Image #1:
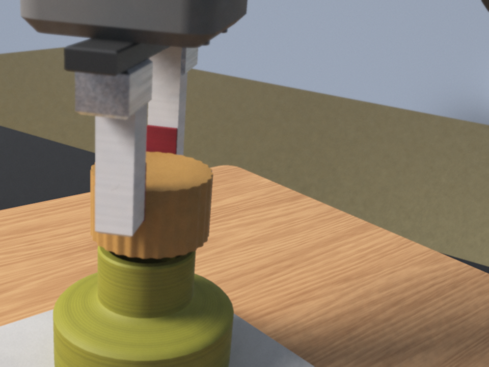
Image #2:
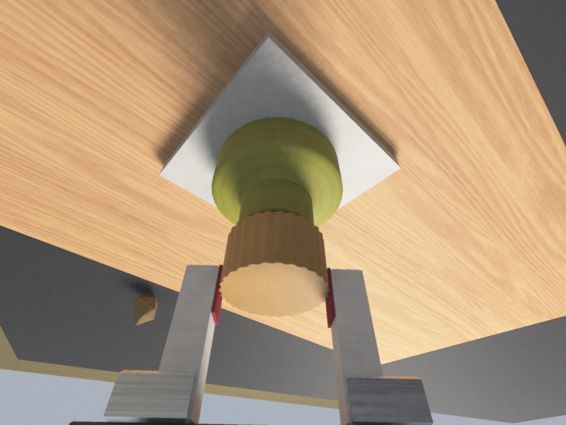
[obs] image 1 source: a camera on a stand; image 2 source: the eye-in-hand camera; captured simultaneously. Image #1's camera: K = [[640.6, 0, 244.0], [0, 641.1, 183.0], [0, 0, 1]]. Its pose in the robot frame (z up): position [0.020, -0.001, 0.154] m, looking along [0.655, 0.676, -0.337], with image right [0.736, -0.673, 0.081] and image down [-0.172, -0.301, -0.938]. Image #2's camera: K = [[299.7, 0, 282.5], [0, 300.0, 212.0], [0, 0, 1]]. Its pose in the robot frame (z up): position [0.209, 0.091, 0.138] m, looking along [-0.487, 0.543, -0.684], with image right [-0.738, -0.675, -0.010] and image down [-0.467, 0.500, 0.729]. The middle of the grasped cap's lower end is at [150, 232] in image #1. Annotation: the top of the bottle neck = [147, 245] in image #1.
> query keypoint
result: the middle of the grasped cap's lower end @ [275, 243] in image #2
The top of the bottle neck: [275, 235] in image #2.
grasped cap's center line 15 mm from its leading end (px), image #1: [151, 192]
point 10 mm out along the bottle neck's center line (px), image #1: [148, 219]
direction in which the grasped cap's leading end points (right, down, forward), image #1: [-0.08, 0.94, 0.34]
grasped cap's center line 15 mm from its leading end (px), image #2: [274, 273]
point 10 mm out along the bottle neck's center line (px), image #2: [275, 254]
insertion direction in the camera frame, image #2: [0.01, -0.73, 0.68]
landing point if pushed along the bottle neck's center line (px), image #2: [276, 234]
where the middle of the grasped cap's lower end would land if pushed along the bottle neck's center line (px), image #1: [150, 245]
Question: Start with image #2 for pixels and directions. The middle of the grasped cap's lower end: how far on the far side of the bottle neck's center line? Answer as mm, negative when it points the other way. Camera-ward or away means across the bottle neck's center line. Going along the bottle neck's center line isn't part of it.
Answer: -1.0
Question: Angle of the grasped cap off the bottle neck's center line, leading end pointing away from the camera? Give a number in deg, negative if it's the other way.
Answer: 0
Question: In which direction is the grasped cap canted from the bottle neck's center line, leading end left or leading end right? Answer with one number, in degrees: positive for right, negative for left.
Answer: 0
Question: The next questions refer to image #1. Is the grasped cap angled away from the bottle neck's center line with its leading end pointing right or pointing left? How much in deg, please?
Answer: 0 deg
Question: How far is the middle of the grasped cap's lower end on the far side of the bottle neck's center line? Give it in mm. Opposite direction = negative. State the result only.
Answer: -0.4
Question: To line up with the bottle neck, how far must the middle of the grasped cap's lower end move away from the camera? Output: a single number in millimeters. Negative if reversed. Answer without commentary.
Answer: 0.4
